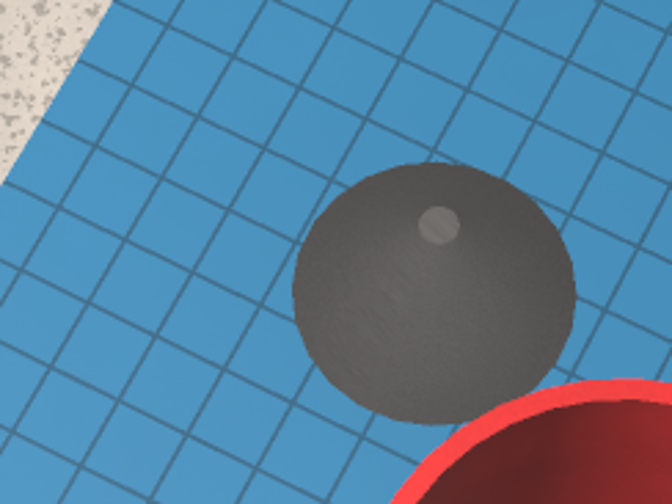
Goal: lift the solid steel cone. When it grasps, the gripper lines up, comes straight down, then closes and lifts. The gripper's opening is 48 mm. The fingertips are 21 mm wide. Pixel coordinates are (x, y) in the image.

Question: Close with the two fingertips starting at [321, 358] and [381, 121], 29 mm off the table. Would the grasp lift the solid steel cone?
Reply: No.
